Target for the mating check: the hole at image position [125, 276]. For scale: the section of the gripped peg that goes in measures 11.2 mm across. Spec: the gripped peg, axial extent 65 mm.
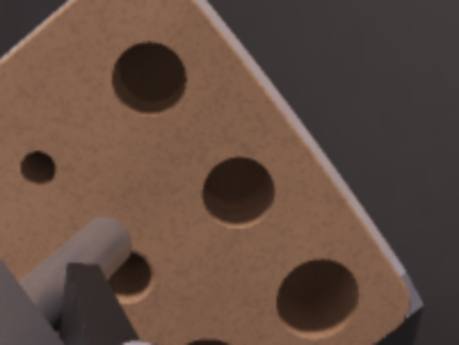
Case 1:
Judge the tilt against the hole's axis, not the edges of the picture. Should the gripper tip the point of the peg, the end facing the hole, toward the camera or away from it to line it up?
Away from it
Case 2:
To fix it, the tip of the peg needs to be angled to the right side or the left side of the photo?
It needs to be angled to the left side.
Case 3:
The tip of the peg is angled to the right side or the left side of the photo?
It is angled to the right side.
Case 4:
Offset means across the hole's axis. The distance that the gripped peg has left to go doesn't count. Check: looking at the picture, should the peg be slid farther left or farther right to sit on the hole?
Farther right
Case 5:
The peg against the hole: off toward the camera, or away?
toward the camera
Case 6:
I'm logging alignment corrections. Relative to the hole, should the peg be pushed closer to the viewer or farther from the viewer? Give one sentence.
It should be pushed farther from the viewer.
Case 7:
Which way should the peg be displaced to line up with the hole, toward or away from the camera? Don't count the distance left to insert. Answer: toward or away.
away
